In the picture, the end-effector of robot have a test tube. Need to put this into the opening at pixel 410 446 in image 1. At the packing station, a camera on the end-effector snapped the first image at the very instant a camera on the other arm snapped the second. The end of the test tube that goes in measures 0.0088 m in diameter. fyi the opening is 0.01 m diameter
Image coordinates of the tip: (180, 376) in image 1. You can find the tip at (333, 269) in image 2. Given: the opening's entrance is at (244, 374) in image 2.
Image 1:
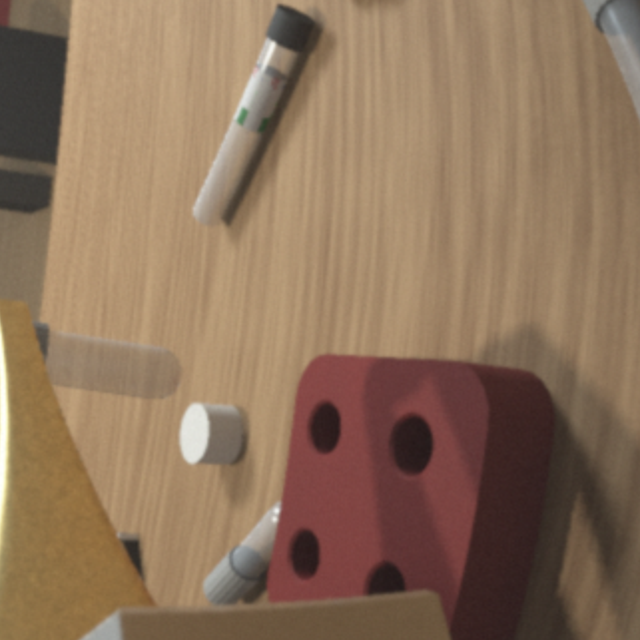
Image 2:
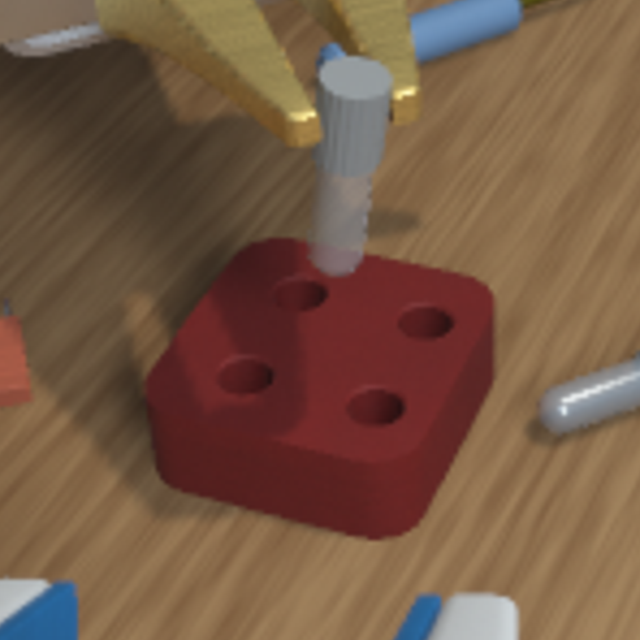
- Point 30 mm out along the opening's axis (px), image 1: (265, 439)
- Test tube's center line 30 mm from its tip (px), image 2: (350, 123)
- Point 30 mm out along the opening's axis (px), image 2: (231, 239)
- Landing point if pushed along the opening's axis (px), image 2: (342, 428)
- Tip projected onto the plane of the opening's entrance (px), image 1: (338, 391)
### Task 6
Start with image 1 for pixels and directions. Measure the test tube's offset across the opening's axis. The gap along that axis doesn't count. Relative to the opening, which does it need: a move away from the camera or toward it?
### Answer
toward
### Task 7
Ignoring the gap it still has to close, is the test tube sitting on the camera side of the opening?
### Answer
No
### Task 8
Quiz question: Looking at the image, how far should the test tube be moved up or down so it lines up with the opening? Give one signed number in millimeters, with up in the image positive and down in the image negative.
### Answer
-8.8 mm
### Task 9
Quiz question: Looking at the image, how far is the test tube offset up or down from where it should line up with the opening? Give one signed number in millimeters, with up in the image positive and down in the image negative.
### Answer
+8.8 mm
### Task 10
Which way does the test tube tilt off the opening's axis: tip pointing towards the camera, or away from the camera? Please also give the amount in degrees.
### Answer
Towards, 9°
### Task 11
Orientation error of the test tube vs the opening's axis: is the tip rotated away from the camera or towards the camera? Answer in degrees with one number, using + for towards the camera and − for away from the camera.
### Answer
9
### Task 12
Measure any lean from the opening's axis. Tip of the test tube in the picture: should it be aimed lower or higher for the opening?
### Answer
higher
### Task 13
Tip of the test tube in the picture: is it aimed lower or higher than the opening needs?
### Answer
lower
